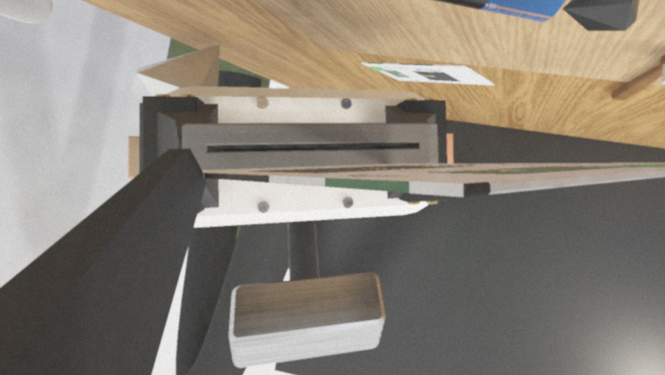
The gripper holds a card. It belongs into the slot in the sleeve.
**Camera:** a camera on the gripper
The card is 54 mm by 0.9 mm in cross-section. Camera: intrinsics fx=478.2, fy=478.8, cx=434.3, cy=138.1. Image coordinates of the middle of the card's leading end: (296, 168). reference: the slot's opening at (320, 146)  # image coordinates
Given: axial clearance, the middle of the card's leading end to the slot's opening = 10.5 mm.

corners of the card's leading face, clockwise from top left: (178, 171), (385, 164), (385, 167), (178, 175)
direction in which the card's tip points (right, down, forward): [-0.65, 0.04, 0.76]
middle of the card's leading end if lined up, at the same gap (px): (323, 145)
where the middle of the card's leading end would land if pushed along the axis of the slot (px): (295, 168)
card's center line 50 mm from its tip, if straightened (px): (307, 173)
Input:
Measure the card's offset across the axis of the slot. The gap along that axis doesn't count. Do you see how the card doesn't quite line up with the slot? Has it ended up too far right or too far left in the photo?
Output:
It's ended up too far left.
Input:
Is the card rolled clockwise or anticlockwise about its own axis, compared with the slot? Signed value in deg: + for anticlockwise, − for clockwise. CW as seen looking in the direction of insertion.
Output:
0
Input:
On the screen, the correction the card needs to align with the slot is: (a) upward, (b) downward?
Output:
(a) upward
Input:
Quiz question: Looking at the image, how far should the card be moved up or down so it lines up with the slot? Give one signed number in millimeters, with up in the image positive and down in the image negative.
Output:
+5.7 mm
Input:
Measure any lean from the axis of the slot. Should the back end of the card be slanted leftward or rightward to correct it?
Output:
It should be slanted leftward.
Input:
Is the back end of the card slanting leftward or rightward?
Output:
It slants rightward.
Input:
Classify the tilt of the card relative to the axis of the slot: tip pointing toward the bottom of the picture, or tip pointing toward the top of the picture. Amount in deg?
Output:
0°
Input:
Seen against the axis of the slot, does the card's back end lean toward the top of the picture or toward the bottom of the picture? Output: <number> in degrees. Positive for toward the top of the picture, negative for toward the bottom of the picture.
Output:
0
